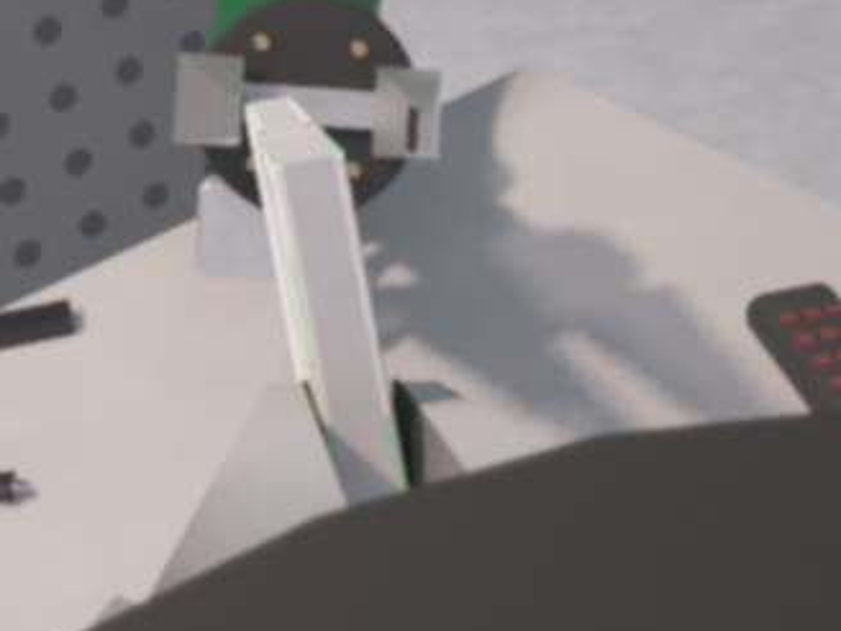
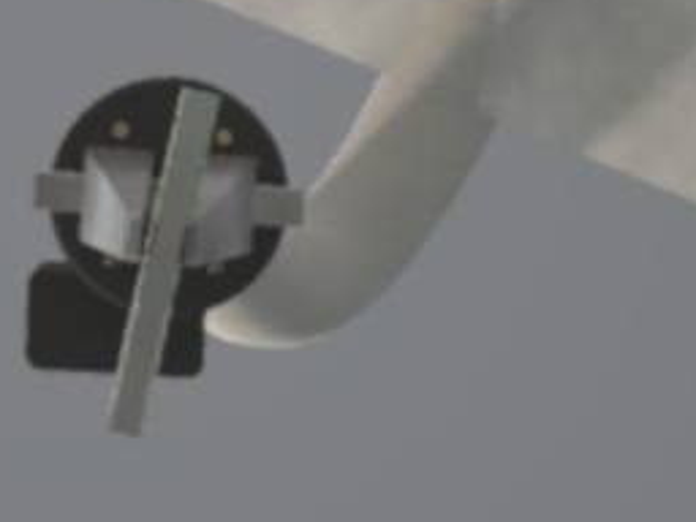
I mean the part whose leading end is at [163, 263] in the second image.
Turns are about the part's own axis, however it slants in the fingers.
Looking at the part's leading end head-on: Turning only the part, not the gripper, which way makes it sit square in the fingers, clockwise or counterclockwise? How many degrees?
Counterclockwise, 9 degrees
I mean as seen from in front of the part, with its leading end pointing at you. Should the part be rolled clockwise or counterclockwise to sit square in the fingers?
Counterclockwise
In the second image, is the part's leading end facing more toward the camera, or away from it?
Toward
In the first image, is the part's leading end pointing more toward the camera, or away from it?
Away
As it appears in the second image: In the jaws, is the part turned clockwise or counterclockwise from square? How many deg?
Clockwise, 9 degrees
